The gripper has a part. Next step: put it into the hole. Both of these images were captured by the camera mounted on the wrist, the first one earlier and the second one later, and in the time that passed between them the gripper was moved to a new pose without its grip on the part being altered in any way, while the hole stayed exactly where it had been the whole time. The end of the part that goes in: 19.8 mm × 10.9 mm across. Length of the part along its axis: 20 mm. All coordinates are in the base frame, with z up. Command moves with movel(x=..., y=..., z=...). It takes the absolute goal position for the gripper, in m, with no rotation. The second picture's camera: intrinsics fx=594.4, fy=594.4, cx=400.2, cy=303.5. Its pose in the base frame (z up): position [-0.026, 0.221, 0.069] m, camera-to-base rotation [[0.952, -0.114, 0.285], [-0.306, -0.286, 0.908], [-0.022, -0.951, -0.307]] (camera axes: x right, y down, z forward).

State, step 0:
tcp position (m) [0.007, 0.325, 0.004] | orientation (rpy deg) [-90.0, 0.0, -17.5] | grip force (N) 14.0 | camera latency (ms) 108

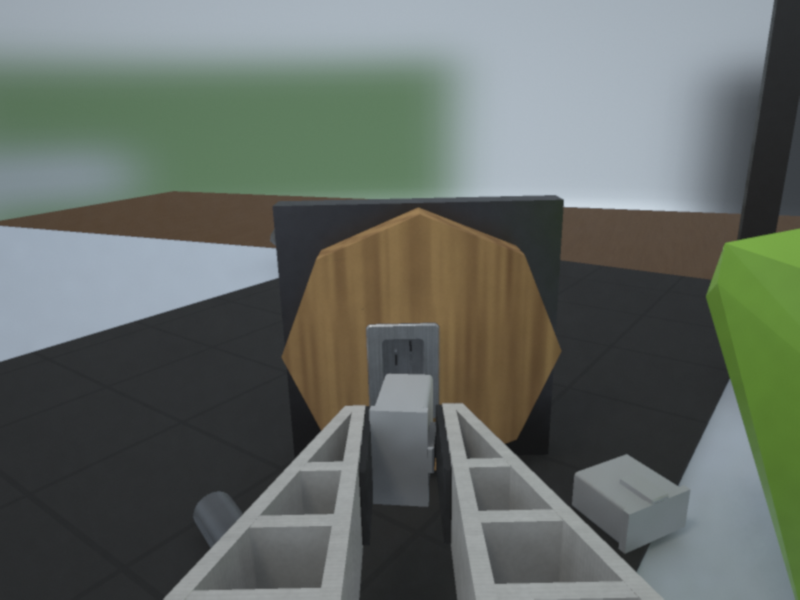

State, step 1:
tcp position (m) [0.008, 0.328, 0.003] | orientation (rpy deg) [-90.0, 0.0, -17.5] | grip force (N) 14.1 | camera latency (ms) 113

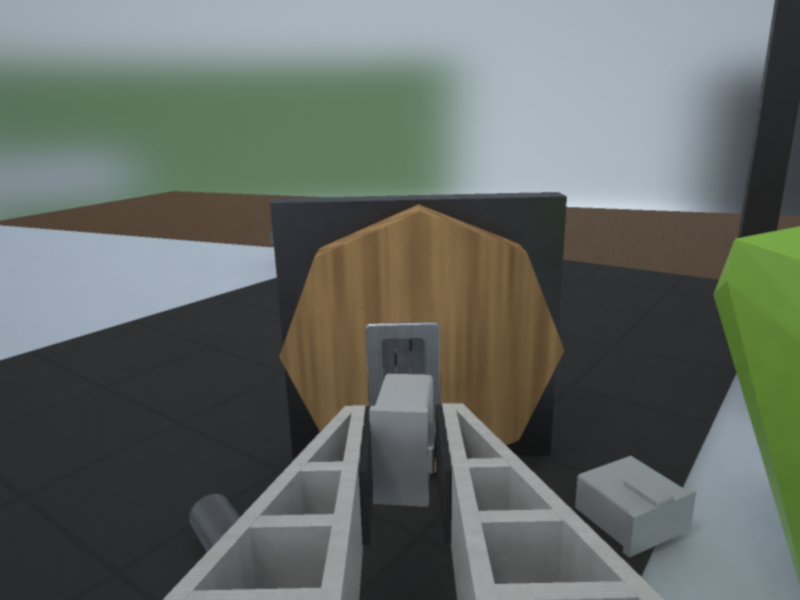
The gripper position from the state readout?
[0.008, 0.328, 0.003]
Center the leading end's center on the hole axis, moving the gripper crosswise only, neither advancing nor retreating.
movel(x=0.007, y=0.328, z=0.001)
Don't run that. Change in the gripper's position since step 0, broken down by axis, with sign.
[0.001, 0.003, -0.001]
